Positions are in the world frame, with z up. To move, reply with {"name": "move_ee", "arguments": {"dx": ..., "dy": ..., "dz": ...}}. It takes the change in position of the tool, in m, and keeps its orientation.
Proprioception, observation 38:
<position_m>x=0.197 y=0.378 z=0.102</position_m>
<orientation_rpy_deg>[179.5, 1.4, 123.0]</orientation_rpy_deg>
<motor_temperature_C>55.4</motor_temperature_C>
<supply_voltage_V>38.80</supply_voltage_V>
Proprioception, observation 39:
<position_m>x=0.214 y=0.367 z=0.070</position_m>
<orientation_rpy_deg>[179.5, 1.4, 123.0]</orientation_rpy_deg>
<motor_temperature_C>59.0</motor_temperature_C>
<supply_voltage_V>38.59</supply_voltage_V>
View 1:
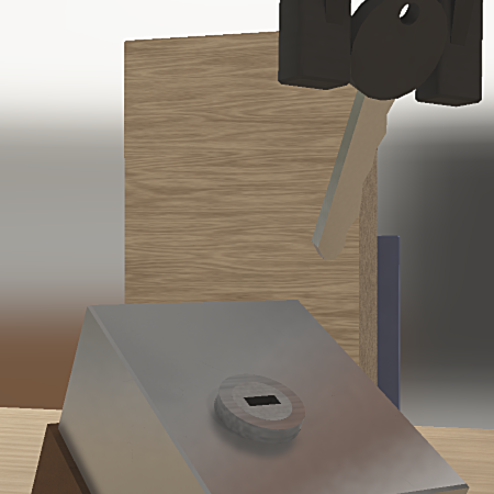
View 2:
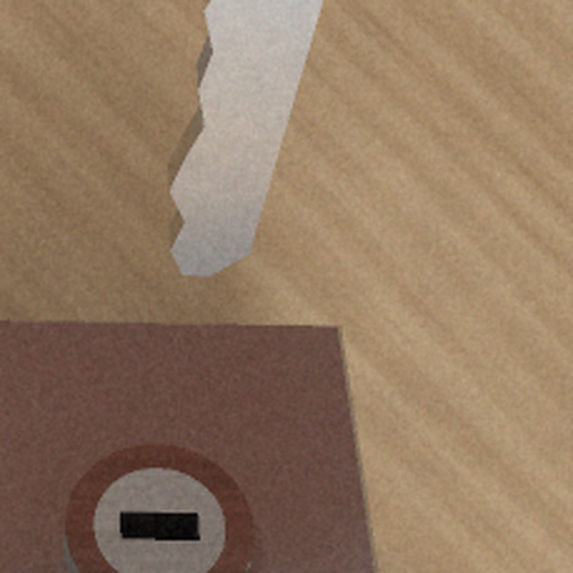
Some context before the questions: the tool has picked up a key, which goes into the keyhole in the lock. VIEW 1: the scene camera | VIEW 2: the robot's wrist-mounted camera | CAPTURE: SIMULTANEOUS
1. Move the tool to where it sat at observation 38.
{"name": "move_ee", "arguments": {"dx": -0.017, "dy": 0.011, "dz": 0.032}}
